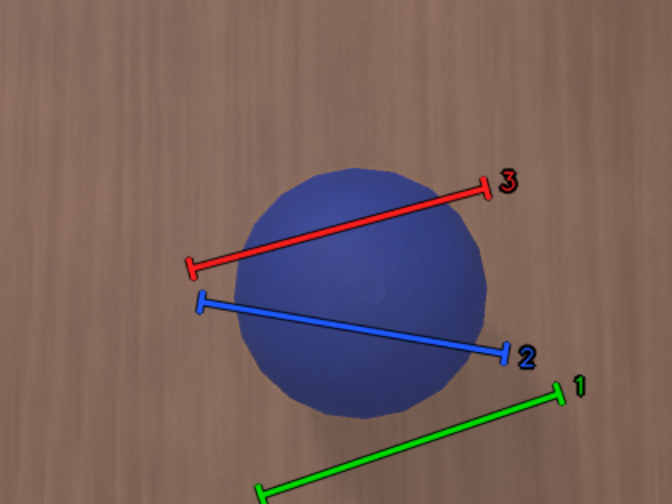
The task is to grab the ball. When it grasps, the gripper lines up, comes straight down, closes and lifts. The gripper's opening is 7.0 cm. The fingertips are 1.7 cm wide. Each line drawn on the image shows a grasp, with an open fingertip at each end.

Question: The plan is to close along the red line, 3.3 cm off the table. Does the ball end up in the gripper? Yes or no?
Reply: Yes
